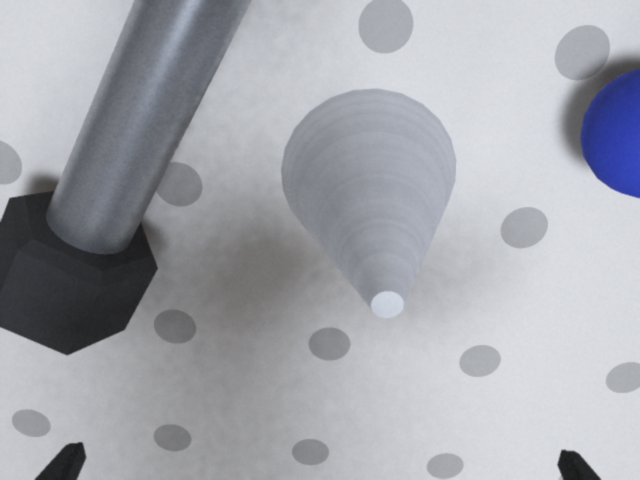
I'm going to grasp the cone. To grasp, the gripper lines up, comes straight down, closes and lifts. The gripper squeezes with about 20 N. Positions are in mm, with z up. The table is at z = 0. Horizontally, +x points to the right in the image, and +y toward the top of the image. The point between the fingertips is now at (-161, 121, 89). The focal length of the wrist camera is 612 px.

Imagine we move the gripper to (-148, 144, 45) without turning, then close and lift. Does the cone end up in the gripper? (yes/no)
yes

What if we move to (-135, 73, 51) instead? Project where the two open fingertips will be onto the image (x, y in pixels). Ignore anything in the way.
(251, 462) and (573, 467)
